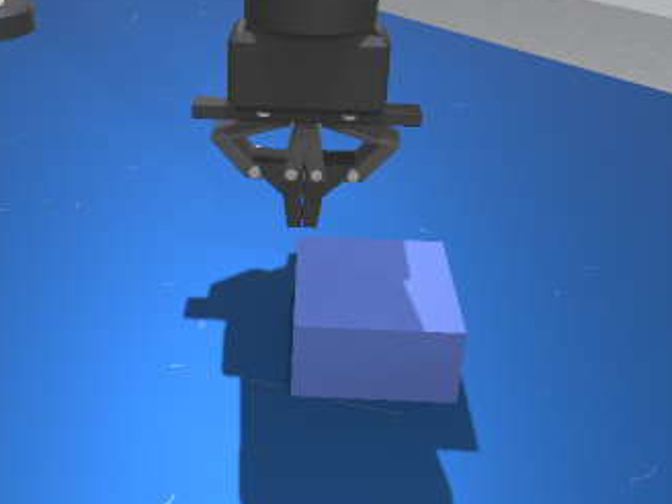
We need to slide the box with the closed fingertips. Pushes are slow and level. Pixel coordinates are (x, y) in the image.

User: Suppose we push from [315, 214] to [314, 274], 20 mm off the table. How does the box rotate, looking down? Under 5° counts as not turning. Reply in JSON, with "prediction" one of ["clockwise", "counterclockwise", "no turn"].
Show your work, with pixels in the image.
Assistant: In the image, it goes mostly down.
The center of mass is at [371, 313]. Projected to the push's height, it's at [372, 298].
The push's line passes left of the center of mass.
Pushing down, left of the center of mass, turns it counterclockwise.
Answer: {"prediction": "counterclockwise"}
